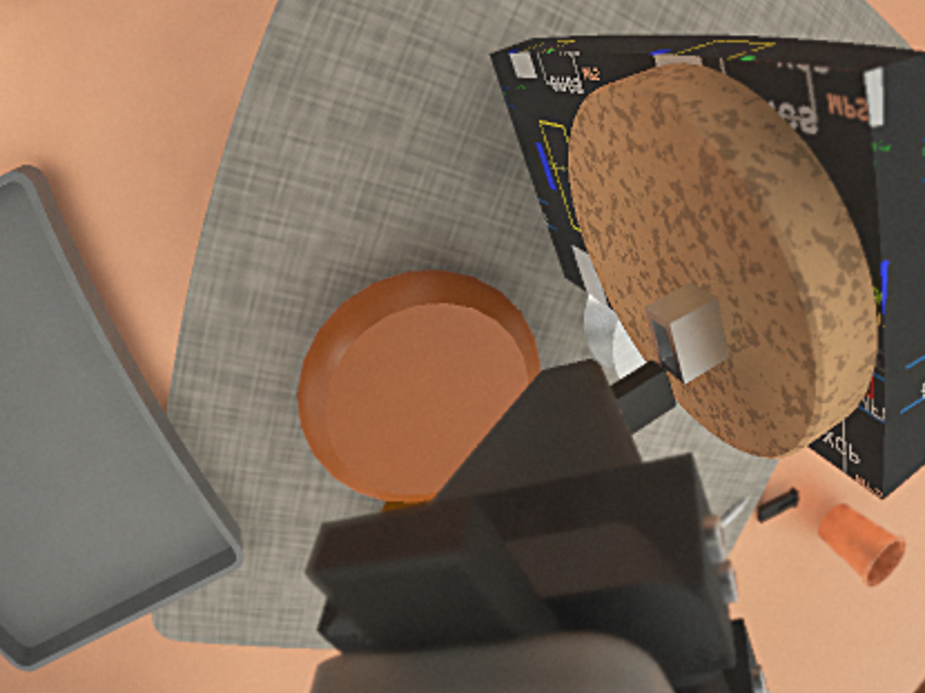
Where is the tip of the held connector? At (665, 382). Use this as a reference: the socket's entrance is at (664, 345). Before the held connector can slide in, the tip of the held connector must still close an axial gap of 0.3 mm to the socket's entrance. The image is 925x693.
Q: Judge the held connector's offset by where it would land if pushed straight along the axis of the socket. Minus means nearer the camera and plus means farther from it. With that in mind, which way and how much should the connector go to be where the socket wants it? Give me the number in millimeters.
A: -7.8 mm
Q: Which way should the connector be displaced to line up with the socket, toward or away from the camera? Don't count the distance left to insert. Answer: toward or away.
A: toward
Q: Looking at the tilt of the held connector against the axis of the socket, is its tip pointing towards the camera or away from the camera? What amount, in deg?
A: 1.7 deg towards
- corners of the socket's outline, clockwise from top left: (650, 318), (666, 328), (677, 373), (662, 362)
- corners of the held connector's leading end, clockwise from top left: (652, 357), (666, 368), (678, 406), (664, 395)
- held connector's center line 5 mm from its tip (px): (642, 396)
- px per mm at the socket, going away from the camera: 2.1
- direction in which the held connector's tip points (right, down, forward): [0.82, -0.52, 0.25]
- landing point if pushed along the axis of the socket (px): (666, 381)
